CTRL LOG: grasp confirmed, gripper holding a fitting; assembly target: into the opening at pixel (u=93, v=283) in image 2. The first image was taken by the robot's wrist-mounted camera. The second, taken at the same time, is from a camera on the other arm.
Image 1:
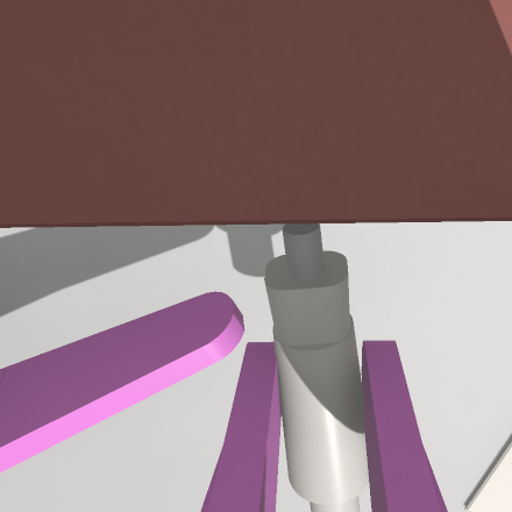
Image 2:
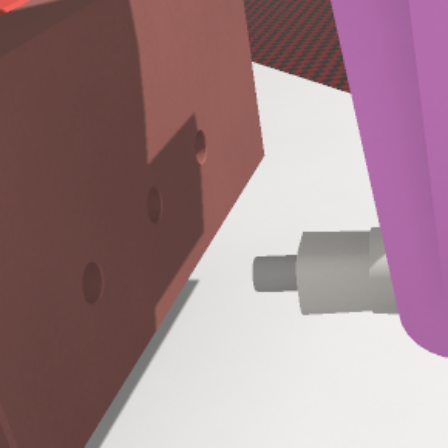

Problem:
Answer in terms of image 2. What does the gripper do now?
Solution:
Tilt the fitting's rear end 3° toward the bottom of the picture and 4° to the near side, pivoting on its tip. Shift the fitting 2 mm toward the bottom of the picture and 13 mm to the near side. Then slide it straight in.
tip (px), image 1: (301, 226)
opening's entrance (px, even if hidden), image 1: (193, 92)
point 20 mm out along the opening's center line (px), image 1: (209, 242)
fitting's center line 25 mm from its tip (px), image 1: (318, 367)
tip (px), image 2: (256, 274)
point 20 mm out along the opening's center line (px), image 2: (224, 285)
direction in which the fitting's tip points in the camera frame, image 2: [-0.94, 0.02, 0.33]
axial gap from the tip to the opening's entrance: 21 mm
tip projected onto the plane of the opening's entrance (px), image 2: (132, 272)
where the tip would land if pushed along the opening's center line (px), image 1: (296, 79)
